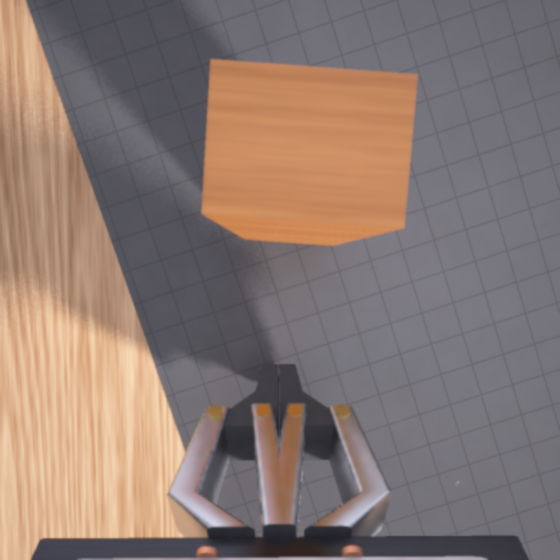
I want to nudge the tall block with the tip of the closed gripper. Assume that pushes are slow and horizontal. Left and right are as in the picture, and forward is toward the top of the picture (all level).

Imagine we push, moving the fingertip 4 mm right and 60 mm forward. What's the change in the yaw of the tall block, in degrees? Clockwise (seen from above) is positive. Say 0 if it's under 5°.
0

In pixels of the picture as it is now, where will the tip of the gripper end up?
[290, 226]

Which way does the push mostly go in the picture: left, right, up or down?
up

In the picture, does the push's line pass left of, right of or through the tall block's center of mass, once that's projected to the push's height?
Through it
